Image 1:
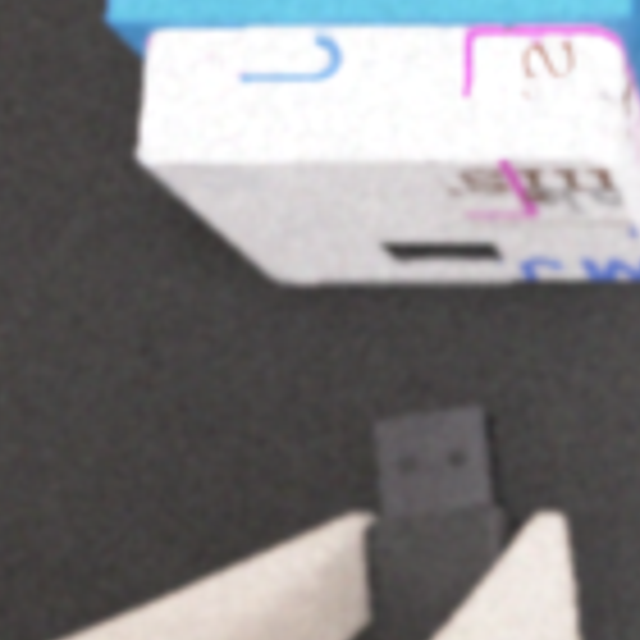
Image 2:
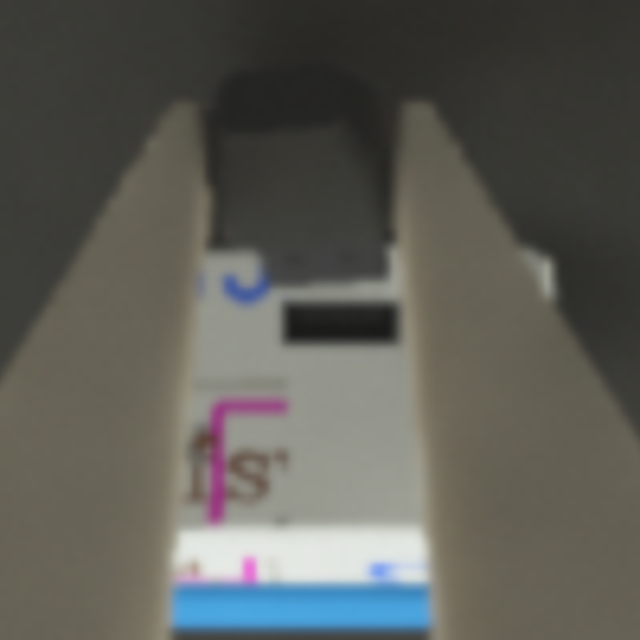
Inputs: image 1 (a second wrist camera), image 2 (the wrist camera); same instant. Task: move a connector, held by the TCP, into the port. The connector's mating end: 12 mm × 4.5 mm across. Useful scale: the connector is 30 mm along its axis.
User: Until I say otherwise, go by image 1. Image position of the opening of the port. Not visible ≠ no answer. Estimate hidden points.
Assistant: [442, 251]
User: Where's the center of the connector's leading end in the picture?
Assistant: [433, 417]
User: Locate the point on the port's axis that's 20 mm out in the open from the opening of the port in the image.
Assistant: [435, 416]
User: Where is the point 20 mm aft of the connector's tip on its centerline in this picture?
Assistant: [451, 592]
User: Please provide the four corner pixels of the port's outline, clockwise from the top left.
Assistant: [383, 243], [489, 242], [500, 258], [397, 259]
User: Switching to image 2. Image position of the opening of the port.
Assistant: [340, 322]
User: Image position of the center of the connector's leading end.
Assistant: [328, 266]
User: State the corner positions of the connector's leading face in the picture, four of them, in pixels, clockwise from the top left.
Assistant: [269, 250], [388, 241], [389, 282], [268, 290]
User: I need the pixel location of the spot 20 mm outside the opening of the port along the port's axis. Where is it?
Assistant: [341, 232]
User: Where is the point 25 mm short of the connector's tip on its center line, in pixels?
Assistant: [290, 129]
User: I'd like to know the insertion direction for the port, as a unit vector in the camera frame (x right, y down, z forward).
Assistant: [0.01, 0.55, 0.84]
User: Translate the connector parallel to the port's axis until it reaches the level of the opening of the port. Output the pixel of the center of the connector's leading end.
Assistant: [328, 361]
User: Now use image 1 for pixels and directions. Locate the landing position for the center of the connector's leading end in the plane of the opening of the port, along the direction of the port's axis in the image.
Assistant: [441, 234]
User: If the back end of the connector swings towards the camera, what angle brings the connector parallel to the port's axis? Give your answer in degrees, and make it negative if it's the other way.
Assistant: -3
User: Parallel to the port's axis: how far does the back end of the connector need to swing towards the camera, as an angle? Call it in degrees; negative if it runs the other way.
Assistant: -3
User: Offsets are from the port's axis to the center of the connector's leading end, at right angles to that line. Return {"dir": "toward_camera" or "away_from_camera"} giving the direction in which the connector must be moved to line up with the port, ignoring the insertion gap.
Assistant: {"dir": "away_from_camera"}
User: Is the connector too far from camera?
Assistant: No
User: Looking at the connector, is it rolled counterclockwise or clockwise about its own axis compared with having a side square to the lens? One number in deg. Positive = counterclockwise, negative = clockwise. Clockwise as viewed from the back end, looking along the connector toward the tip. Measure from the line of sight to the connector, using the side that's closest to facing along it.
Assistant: 16
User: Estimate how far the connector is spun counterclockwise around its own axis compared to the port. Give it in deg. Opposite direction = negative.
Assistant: 0
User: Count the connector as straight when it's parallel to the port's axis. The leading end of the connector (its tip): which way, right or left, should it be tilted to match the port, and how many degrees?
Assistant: Right, 7°
